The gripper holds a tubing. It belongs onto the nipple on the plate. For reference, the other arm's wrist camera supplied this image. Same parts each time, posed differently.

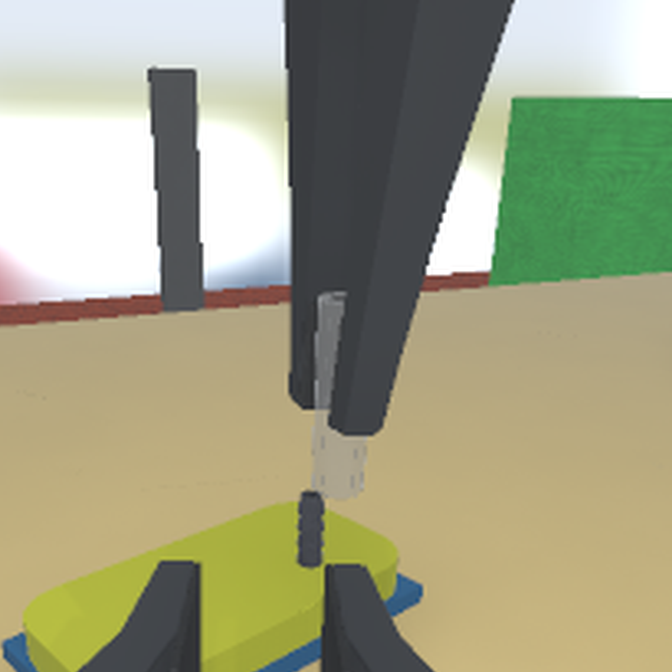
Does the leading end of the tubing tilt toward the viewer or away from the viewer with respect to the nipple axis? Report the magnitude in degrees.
1° away

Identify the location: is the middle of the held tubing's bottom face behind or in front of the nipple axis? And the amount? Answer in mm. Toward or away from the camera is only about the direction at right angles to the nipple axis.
6 mm in front
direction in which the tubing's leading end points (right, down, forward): [-0.02, 0.89, 0.46]

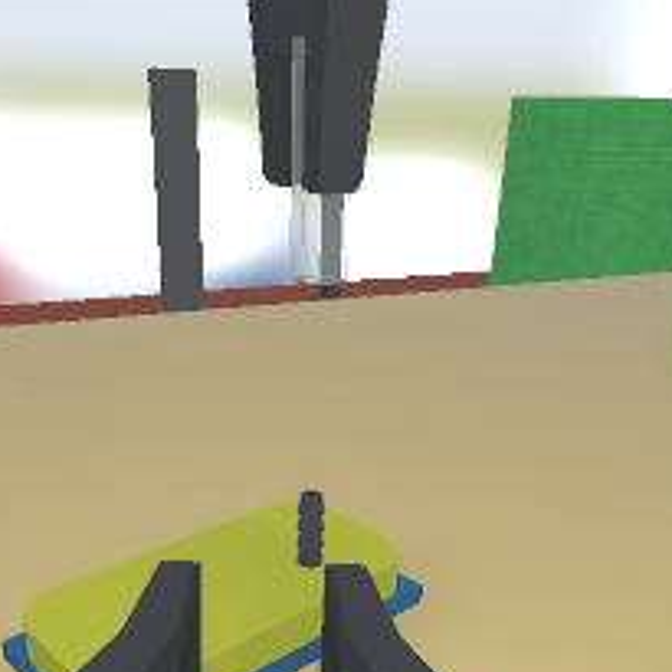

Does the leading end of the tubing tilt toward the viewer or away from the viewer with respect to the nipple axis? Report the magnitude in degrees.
0°

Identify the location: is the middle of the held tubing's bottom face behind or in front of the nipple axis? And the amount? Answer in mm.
1 mm in front
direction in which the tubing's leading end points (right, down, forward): [-0.02, 0.89, 0.45]

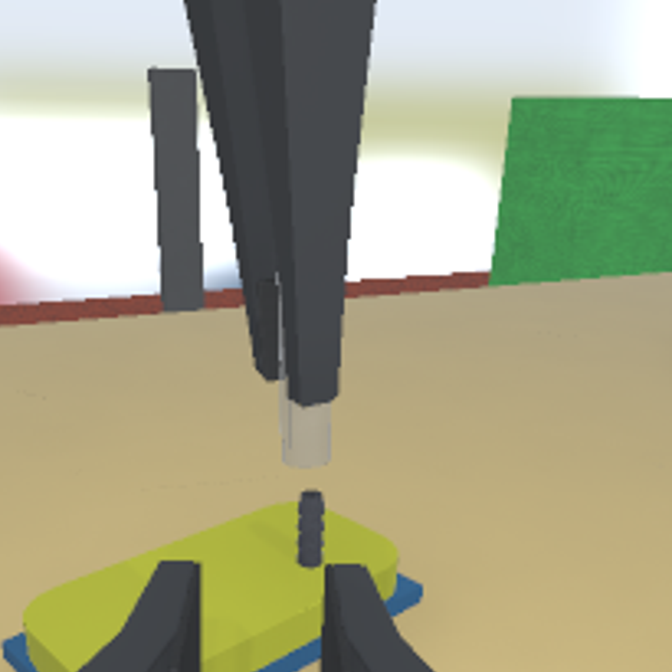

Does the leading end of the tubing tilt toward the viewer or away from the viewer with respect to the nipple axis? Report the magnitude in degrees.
2° toward

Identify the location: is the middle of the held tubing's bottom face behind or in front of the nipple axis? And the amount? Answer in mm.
3 mm behind
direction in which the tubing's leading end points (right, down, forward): [0.01, 0.91, 0.41]

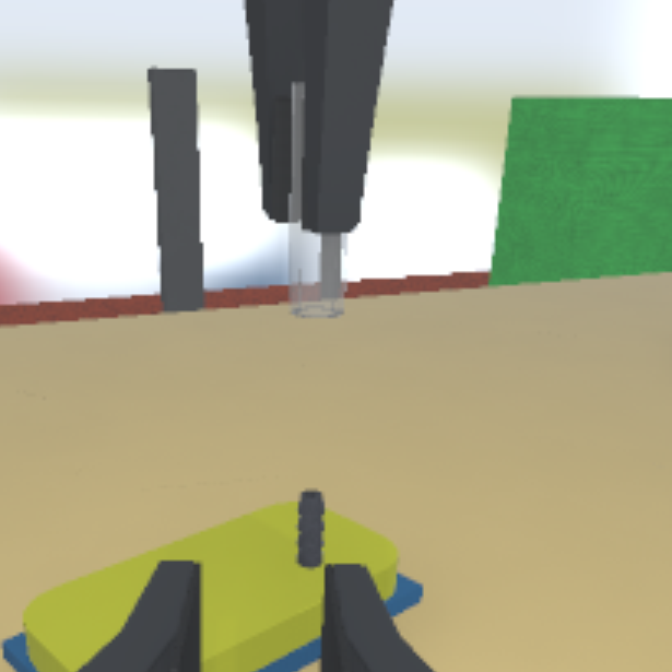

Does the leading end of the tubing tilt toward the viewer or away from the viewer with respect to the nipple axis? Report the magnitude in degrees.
0°

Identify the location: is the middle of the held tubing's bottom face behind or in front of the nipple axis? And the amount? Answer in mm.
0 mm
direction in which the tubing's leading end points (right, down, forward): [-0.02, 0.89, 0.45]

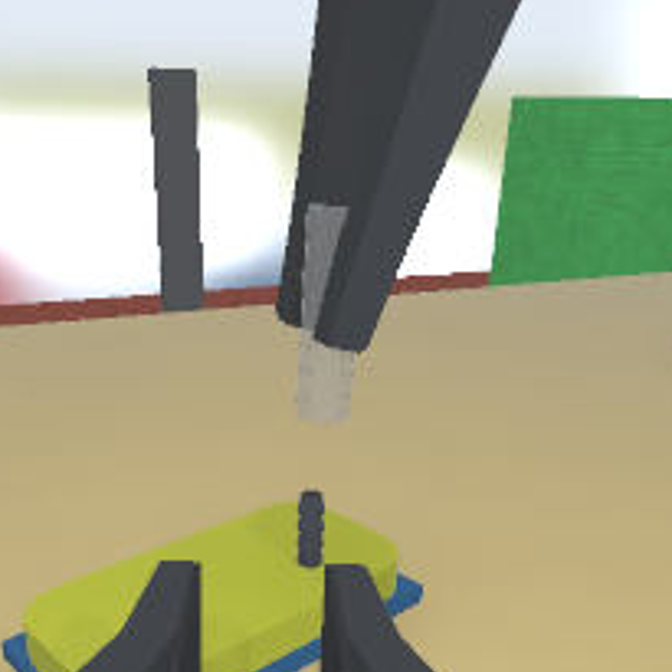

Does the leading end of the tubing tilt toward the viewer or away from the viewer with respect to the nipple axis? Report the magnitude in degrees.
3° toward

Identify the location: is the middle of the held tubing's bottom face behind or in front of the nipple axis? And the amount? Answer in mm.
5 mm in front
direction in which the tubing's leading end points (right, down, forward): [-0.06, 0.91, 0.40]

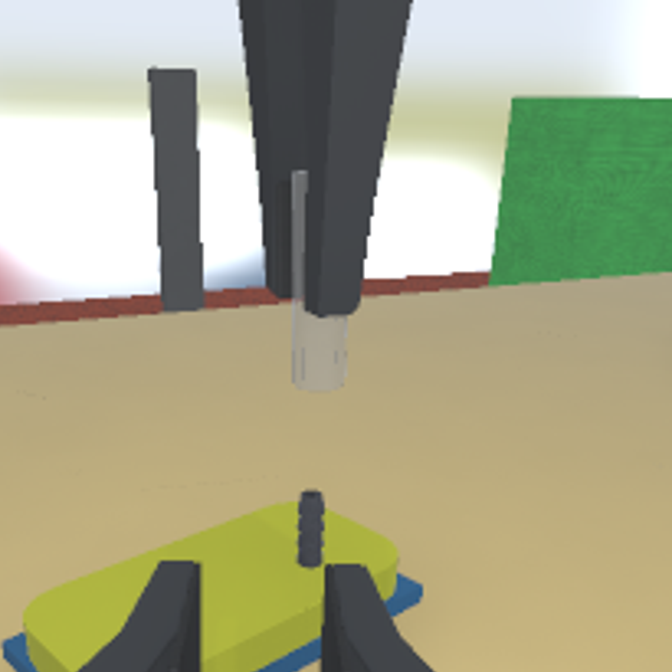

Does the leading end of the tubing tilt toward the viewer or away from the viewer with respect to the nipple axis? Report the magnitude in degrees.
0°

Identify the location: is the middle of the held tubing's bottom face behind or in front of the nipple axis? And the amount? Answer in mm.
2 mm in front
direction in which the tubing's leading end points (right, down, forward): [-0.01, 0.90, 0.45]

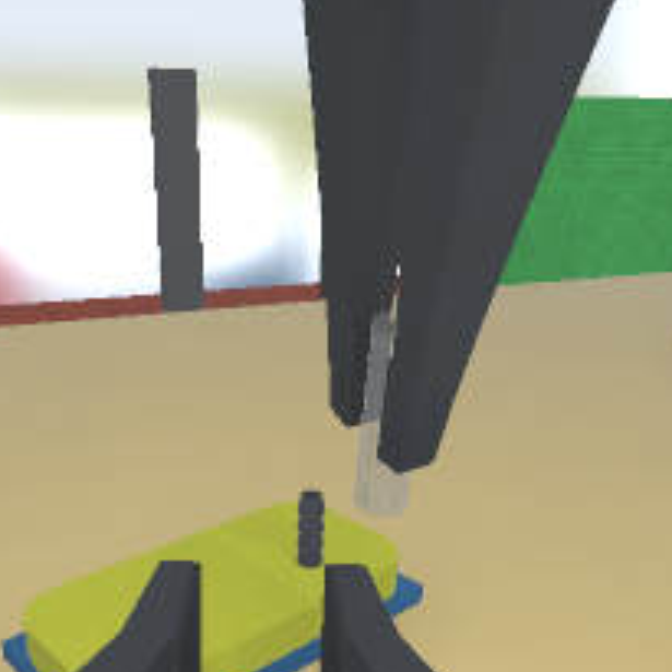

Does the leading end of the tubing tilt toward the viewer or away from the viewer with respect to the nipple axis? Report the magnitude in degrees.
12° away

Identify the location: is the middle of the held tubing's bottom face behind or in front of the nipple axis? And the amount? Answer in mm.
10 mm in front
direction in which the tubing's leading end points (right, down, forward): [-0.04, 0.78, 0.63]
